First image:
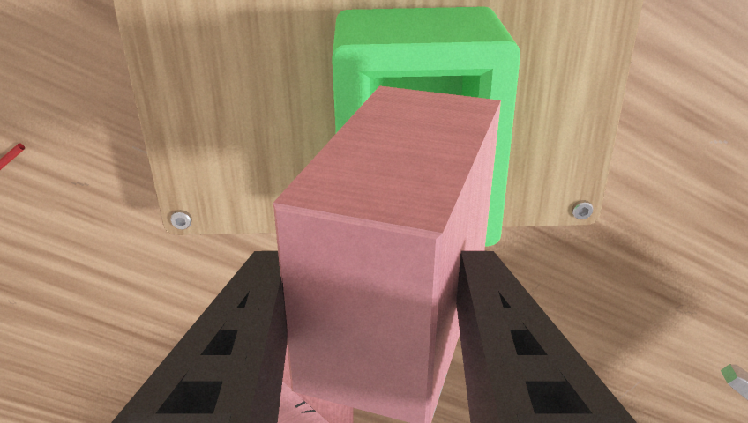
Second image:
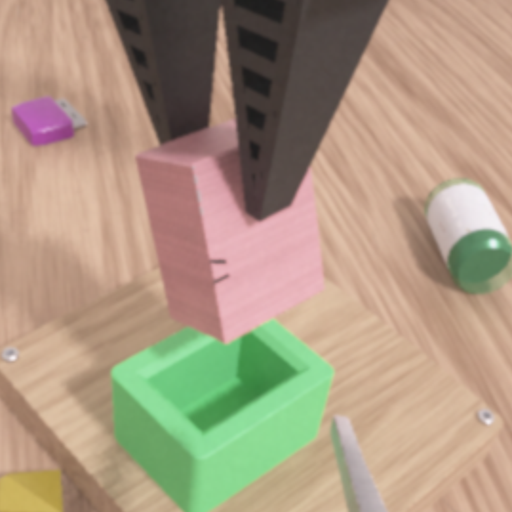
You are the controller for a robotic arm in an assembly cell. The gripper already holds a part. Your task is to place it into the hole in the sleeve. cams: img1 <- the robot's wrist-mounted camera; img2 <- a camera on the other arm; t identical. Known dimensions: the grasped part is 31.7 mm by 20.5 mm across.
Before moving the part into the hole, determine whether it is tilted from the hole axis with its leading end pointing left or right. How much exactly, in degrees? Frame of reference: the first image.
right, 19°

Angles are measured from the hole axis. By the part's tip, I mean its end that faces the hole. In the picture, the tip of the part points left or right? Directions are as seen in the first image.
right

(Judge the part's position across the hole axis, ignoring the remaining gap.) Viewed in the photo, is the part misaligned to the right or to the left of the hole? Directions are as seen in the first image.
Right

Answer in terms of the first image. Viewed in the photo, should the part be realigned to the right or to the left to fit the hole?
Left

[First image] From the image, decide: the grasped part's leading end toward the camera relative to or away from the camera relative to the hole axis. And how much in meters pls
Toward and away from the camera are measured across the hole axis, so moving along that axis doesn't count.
toward, 0.0055 m

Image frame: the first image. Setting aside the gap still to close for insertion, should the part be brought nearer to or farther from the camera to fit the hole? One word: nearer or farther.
farther
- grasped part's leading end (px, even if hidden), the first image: (434, 175)
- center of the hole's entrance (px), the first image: (423, 155)
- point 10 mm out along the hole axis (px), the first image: (428, 178)
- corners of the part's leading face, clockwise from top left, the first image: (384, 88), (497, 102), (481, 255), (382, 236)
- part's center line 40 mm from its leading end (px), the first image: (359, 317)
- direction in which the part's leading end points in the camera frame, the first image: [0.32, -0.50, 0.81]
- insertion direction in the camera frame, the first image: [-0.02, -0.52, 0.85]
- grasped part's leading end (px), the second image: (248, 305)
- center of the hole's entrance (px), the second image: (224, 369)
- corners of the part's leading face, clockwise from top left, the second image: (174, 319), (267, 272), (321, 291), (225, 344)
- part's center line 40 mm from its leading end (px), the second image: (221, 144)
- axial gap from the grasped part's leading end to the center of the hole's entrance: 0.0191 m
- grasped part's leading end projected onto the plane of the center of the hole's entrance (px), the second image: (241, 360)
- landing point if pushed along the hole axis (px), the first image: (425, 131)

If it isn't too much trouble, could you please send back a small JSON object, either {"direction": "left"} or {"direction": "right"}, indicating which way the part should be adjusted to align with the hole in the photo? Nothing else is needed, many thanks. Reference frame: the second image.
{"direction": "left"}

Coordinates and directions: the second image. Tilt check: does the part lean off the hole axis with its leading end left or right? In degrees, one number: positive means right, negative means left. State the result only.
14

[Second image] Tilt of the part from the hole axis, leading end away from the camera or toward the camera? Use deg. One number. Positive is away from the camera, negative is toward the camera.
-14

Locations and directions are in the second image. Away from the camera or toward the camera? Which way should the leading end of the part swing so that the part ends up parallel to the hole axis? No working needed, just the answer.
away

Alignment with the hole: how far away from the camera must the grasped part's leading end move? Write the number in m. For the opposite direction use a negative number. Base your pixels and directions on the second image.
-0.0040
